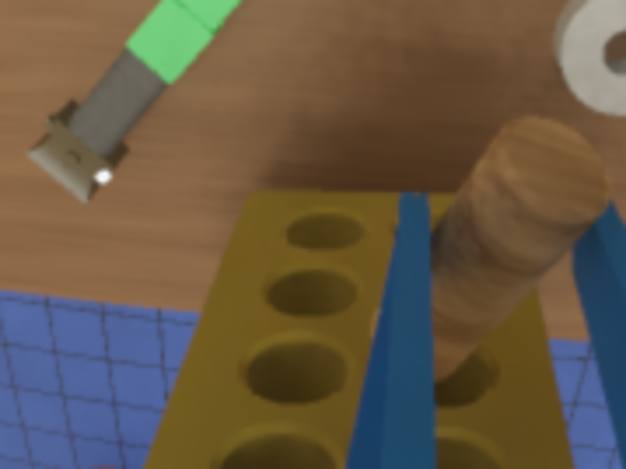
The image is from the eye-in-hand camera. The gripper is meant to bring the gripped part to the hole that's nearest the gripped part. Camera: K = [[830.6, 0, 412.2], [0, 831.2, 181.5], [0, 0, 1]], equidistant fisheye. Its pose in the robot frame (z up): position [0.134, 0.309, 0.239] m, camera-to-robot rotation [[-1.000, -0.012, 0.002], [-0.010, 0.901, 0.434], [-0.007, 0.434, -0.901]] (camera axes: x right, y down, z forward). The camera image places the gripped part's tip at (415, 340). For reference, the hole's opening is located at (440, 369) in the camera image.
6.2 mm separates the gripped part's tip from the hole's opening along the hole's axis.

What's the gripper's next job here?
Tilt the gripped part's back end 21° left and 25° to the far side, pivoting on its tip. Shift the gripped part 0.0053 m right and 0.0012 m to the near side. Then guide it straight in.
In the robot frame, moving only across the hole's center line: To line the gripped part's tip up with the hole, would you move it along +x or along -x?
-x
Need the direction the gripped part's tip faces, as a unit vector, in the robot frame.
[0.35, 0.85, -0.41]
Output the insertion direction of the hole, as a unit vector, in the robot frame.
[0.01, 1.00, 0.00]
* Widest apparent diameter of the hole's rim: 104 px
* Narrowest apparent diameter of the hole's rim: 64 px
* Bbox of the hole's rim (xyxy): [388, 338, 492, 402]
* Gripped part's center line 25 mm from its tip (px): (466, 278)
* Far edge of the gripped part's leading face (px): (422, 306)
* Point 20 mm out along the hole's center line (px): (444, 286)
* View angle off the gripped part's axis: 34°
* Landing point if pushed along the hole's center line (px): (414, 364)
